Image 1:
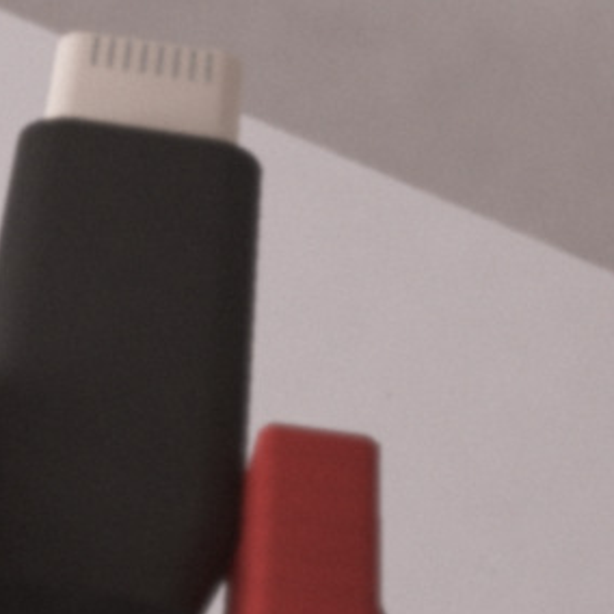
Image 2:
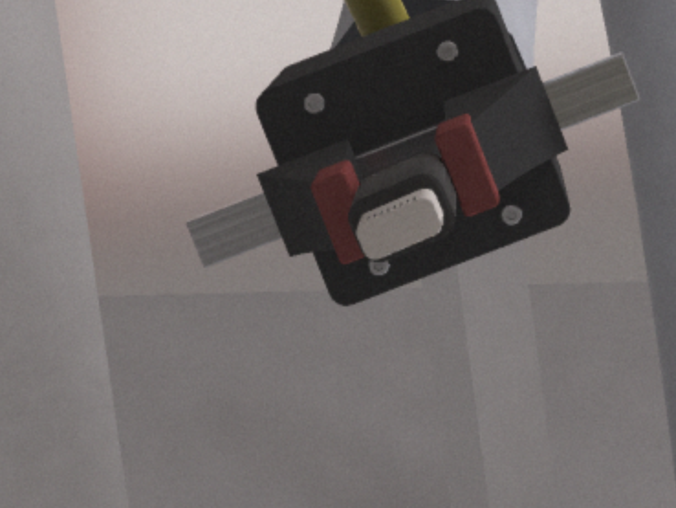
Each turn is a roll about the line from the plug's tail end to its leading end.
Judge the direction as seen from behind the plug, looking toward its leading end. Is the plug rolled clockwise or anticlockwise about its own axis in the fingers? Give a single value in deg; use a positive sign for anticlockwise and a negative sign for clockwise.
-2
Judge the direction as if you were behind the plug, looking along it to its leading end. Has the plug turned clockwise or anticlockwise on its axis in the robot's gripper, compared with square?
clockwise
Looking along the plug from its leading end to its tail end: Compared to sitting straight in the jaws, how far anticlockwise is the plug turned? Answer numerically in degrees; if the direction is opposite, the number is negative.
2
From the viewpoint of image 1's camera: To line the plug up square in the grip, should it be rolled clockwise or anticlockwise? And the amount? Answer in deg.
anticlockwise, 2°
